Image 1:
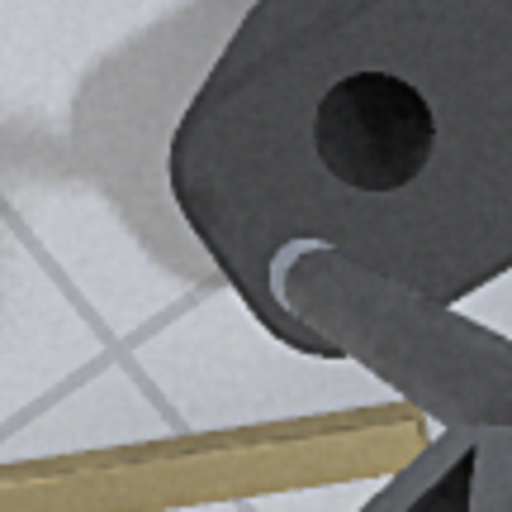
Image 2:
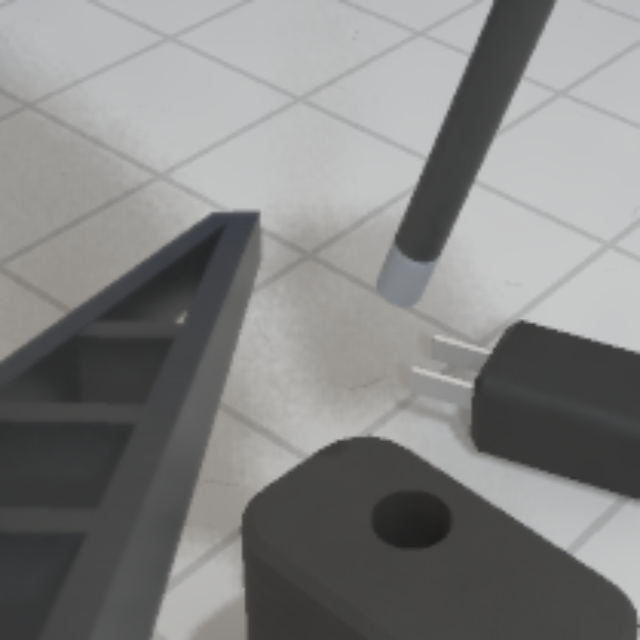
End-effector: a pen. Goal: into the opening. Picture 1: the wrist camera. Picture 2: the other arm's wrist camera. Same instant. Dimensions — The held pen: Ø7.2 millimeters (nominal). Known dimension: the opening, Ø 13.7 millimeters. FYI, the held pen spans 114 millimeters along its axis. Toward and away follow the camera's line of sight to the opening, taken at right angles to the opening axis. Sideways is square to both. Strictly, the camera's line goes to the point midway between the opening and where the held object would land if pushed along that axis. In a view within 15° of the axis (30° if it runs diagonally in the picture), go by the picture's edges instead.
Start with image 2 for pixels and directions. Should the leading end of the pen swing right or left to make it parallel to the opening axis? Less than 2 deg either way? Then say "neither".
Right
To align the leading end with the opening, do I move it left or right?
Right
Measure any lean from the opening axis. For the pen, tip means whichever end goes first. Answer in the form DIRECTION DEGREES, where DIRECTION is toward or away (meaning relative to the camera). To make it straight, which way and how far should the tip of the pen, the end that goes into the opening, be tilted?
toward 12
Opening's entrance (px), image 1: [374, 132]
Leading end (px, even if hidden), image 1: [305, 275]
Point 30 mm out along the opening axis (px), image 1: [349, 206]
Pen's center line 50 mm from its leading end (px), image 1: [406, 339]
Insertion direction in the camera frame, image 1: [0.01, -0.38, 0.92]
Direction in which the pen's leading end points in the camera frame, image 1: [-0.25, -0.18, 0.95]
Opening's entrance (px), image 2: [411, 519]
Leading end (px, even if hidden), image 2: [397, 292]
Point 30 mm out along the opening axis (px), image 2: [415, 380]
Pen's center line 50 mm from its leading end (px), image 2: [504, 48]
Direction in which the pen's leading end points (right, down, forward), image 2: [-0.30, 0.64, 0.71]
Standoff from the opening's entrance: 45.3 mm
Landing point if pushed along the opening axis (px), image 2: [393, 509]
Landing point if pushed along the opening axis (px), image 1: [348, 153]
